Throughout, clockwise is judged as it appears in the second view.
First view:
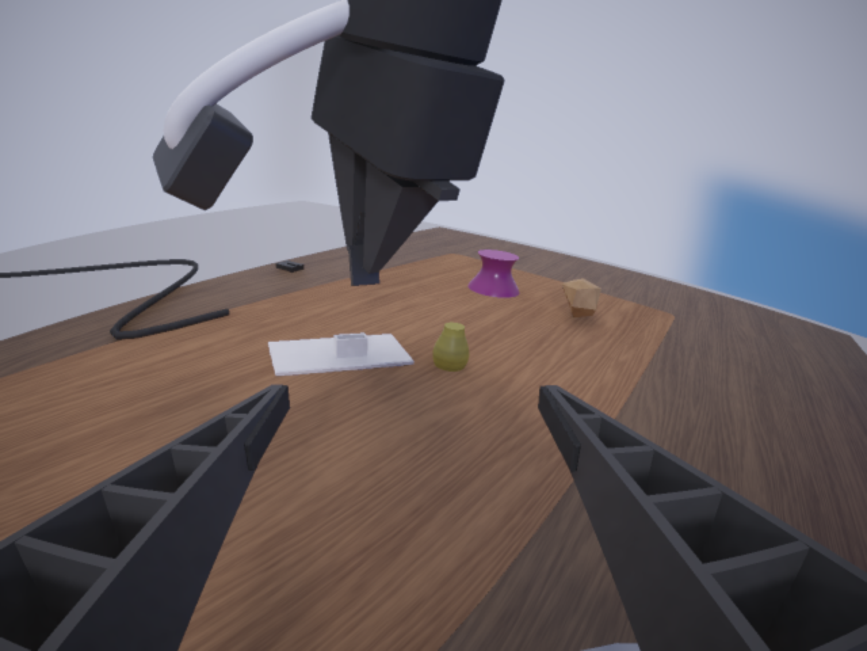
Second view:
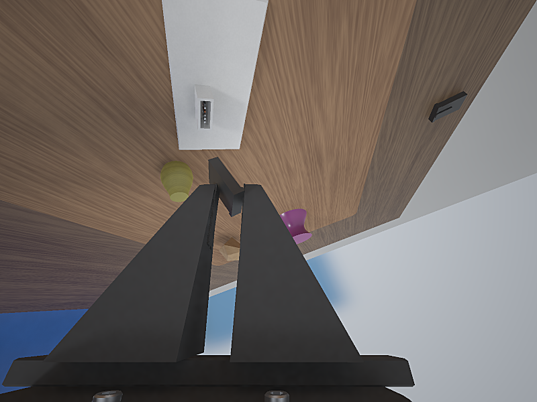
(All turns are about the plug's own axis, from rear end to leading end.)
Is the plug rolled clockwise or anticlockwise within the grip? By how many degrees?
14 deg clockwise
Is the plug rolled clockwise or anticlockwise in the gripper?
clockwise
